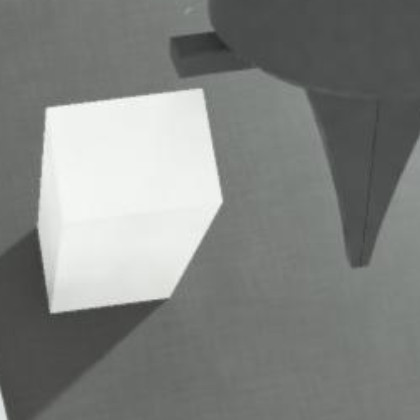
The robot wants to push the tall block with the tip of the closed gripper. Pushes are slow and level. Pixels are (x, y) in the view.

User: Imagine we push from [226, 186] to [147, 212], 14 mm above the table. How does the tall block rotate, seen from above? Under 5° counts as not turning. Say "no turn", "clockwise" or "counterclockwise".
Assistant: counterclockwise
